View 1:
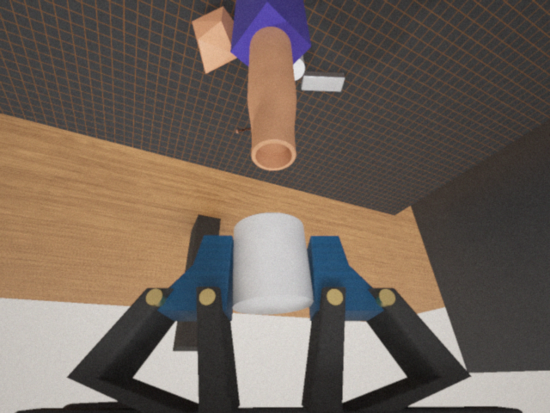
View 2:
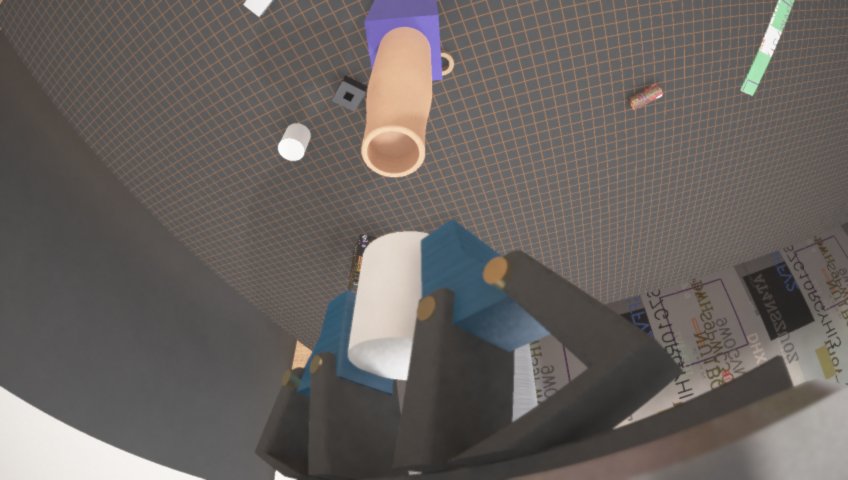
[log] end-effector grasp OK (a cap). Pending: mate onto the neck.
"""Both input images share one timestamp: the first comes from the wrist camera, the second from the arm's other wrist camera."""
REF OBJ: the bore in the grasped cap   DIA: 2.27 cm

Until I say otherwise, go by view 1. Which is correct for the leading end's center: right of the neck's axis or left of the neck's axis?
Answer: Left

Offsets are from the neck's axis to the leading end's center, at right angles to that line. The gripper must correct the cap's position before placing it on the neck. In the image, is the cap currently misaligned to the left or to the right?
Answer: To the left

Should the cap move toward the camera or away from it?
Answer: away

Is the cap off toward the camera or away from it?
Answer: toward

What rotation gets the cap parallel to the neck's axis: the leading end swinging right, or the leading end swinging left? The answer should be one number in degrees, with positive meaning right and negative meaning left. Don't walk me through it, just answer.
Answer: 3

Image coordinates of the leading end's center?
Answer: [268, 230]

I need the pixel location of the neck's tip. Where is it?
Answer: [273, 156]

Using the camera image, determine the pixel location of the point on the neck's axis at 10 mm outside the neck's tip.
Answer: [274, 172]

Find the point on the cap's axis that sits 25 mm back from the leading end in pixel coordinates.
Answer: [273, 298]

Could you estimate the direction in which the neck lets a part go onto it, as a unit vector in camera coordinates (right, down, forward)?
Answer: [-0.02, -0.85, 0.53]

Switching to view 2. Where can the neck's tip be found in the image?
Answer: [393, 153]

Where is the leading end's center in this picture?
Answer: [412, 263]

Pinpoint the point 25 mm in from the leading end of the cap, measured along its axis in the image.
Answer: [406, 352]

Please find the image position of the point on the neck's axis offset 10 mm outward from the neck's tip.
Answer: [391, 171]

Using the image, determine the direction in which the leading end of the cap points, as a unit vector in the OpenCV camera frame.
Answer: [0.05, -0.76, 0.65]

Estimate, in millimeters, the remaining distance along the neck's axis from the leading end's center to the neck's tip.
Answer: 43.5 mm

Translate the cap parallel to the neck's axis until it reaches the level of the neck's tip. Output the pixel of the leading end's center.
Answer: [415, 161]

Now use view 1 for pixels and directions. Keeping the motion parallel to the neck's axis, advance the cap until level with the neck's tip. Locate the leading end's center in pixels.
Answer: [267, 145]
